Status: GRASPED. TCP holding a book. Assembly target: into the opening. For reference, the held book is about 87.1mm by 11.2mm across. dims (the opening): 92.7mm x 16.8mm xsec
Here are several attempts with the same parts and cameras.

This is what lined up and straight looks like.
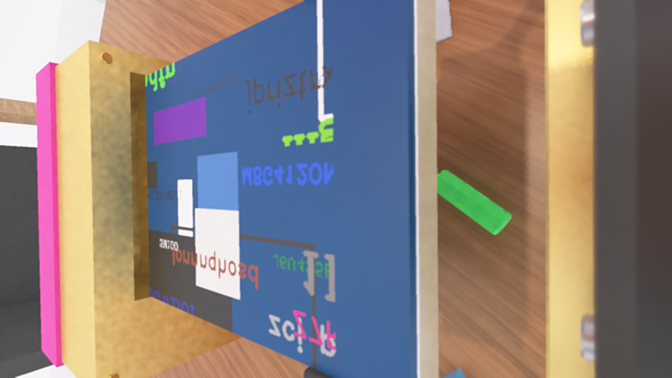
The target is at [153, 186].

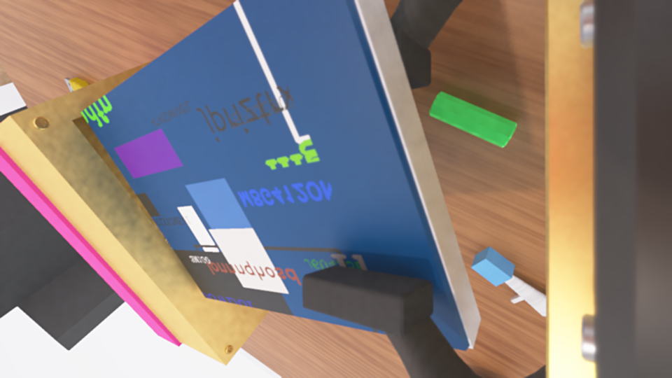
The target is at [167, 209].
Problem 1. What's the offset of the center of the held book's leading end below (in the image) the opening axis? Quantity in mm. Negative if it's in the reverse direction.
-1
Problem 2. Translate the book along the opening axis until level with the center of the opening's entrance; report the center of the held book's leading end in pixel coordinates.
[156, 207]
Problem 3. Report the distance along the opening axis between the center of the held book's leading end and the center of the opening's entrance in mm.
4 mm

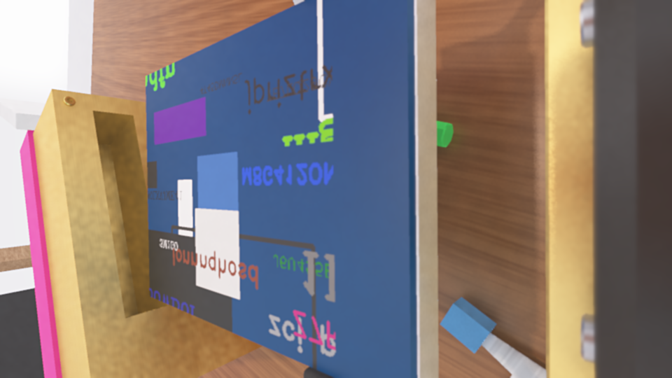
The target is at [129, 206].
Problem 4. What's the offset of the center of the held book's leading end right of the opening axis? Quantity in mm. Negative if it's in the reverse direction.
3
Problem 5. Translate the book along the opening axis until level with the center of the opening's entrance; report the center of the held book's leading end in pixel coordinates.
[138, 204]
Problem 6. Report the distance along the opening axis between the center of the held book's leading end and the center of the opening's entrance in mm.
25 mm

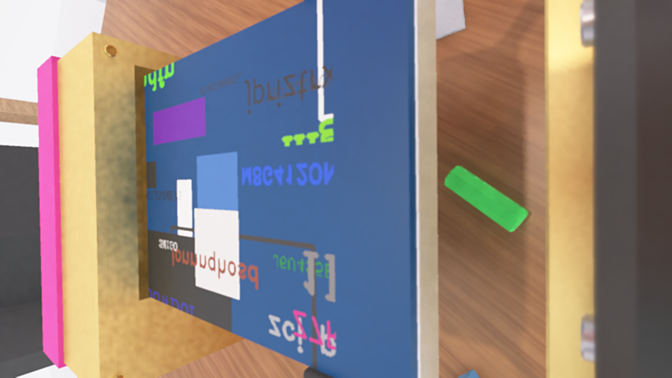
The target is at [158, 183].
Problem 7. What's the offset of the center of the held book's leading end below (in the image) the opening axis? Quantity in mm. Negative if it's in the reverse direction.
1
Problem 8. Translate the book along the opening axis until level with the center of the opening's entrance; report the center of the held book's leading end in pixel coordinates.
[158, 186]
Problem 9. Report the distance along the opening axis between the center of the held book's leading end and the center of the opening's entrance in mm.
1 mm

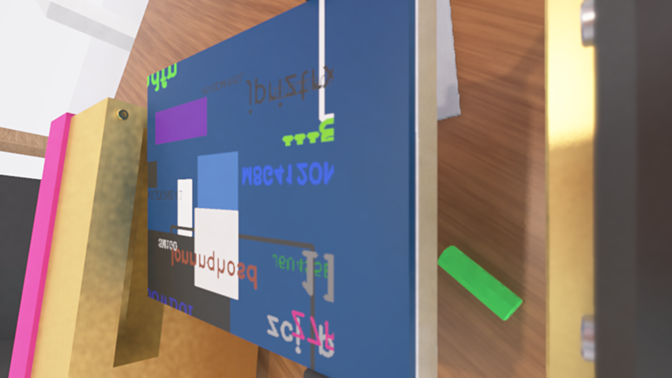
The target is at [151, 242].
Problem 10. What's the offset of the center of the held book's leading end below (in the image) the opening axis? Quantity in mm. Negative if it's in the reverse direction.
-23
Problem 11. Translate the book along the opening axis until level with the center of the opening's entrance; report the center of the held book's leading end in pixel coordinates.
[156, 186]
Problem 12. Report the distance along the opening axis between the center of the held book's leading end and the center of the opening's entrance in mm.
3 mm

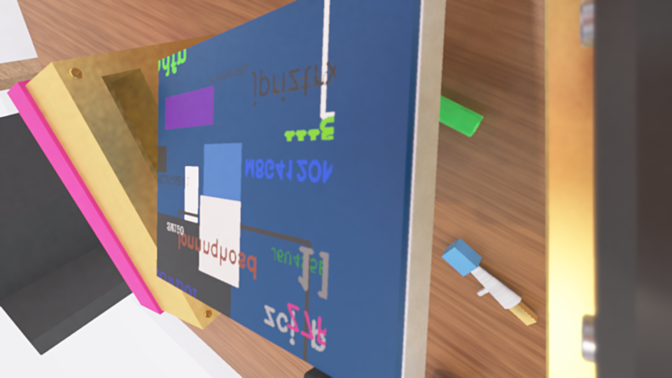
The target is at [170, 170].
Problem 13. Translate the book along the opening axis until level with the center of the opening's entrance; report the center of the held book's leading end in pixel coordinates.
[150, 172]
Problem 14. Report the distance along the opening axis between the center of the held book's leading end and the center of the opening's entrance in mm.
19 mm
